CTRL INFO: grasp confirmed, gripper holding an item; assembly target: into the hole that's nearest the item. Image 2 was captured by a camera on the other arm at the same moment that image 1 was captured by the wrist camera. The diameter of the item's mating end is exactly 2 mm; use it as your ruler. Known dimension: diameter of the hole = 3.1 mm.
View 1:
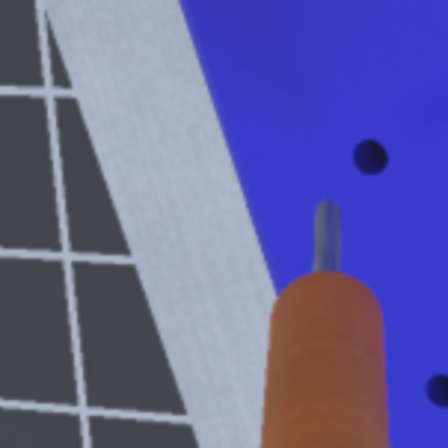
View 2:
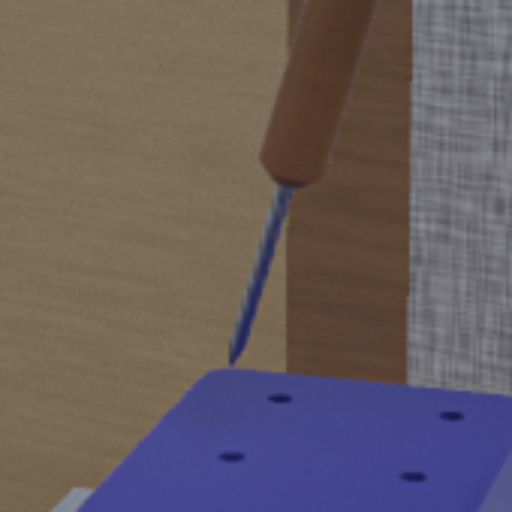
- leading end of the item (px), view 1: (328, 199)
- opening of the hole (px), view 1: (370, 157)
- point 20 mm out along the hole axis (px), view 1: (289, 234)
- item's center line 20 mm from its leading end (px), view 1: (327, 291)
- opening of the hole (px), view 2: (231, 457)
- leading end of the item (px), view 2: (230, 366)
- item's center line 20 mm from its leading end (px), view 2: (277, 214)
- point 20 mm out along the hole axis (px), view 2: (231, 290)
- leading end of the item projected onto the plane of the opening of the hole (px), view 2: (231, 457)
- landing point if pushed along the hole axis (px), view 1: (370, 159)
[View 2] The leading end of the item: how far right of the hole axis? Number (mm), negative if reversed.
0
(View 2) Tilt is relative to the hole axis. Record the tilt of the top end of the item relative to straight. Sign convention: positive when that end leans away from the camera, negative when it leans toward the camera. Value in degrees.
-11°
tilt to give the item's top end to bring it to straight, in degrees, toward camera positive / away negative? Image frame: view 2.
-11°
